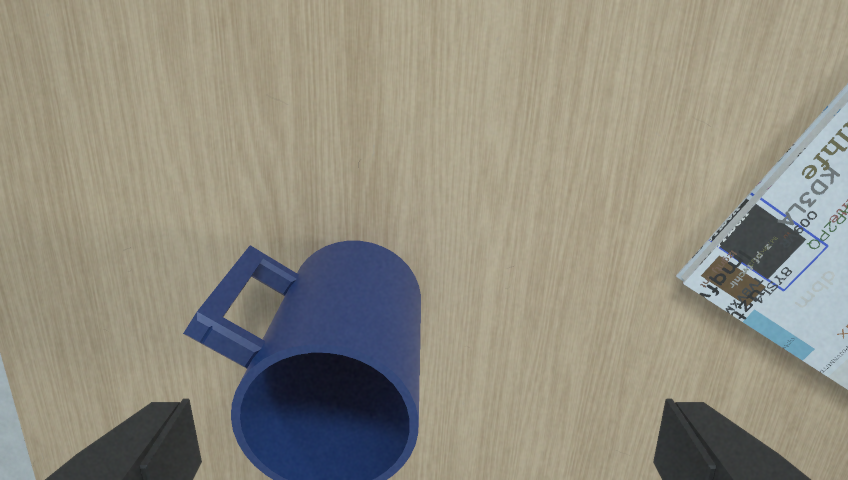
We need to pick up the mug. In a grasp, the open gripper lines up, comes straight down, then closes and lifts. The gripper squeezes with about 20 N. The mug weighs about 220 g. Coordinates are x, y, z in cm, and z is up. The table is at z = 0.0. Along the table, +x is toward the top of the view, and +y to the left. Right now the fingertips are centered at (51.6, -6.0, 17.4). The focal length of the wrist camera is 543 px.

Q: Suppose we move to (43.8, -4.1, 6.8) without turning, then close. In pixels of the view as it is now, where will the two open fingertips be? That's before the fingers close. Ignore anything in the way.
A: (273, 406) and (496, 407)

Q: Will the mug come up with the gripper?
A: No.
